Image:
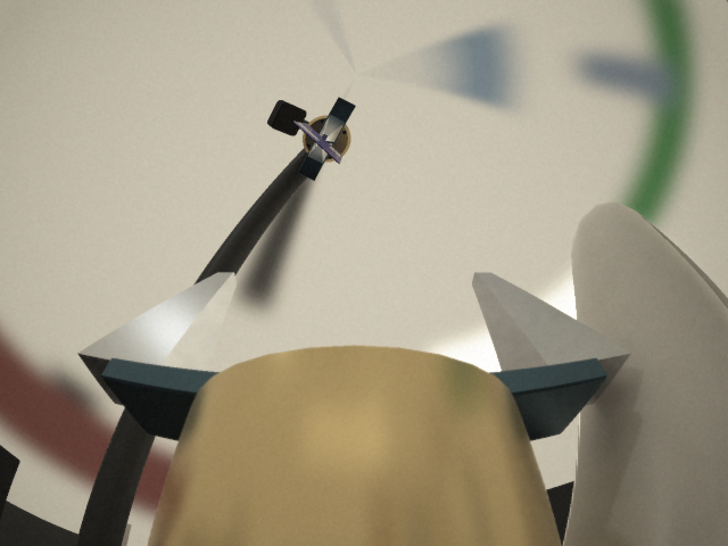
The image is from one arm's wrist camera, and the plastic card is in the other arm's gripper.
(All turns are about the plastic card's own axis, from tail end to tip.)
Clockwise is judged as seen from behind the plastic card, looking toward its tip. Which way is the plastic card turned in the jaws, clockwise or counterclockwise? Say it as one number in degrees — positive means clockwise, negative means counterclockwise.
-16

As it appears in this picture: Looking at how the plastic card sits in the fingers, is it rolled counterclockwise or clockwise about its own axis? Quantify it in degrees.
16° clockwise
